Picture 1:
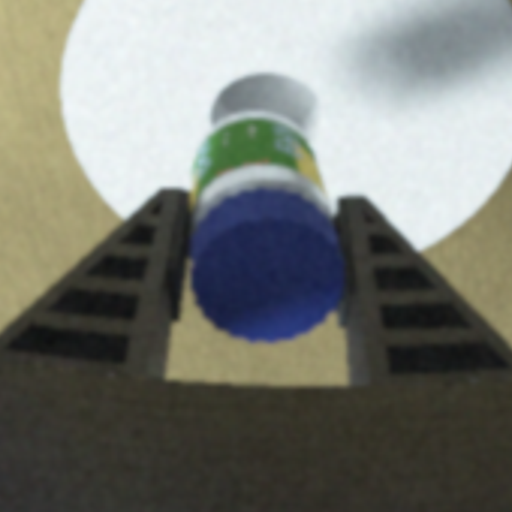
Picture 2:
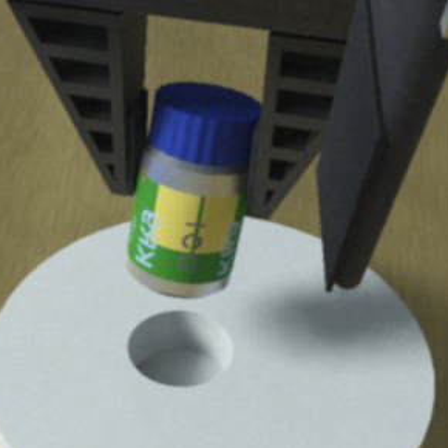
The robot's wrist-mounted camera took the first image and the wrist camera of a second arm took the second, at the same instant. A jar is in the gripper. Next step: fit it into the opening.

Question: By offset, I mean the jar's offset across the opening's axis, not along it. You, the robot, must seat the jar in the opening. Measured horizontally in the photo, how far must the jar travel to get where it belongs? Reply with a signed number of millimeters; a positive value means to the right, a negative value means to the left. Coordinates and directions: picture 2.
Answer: +1.8 mm
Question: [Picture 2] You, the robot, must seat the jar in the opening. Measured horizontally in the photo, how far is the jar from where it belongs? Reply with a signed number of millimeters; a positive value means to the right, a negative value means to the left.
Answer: -1.8 mm
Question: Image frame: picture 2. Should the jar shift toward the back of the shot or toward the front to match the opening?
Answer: Toward the front
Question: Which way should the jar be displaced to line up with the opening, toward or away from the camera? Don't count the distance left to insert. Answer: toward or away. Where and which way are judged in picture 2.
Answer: toward
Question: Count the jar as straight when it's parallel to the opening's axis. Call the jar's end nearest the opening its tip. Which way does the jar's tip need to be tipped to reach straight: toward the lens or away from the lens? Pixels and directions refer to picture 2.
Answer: Away from the lens, by 14°.
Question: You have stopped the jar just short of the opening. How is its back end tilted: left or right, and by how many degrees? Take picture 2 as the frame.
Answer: Right, 8°
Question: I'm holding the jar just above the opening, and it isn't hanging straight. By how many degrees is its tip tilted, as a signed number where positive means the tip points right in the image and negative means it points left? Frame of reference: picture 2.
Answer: -8°
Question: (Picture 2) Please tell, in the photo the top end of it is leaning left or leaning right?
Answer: right
